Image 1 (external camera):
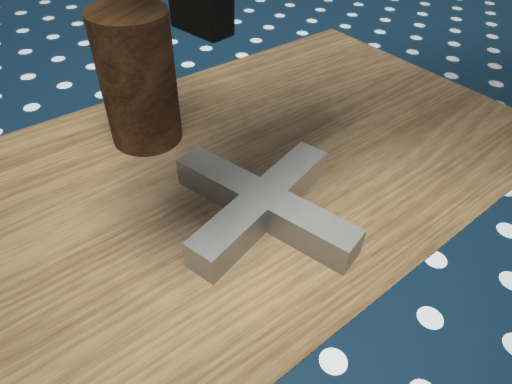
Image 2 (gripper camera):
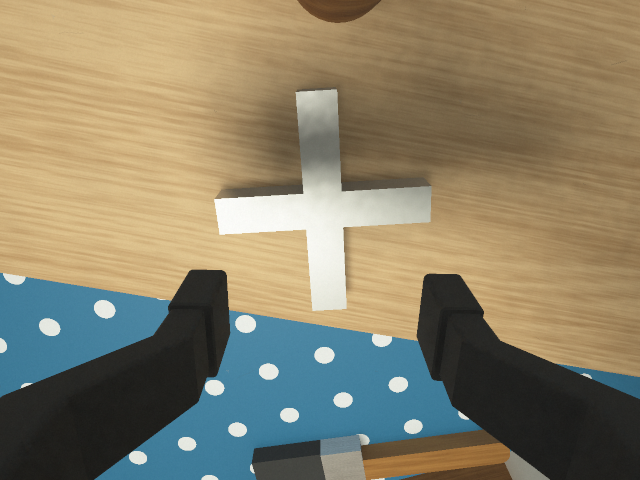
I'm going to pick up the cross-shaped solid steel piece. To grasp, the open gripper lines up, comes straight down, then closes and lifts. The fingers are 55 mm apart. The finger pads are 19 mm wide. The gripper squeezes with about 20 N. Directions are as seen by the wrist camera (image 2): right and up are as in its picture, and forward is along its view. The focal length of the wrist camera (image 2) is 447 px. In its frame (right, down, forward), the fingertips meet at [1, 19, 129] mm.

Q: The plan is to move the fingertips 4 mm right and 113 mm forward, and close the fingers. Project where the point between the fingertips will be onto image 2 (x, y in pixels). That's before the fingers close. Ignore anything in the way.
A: [330, 275]

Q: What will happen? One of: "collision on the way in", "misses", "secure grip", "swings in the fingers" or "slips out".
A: secure grip
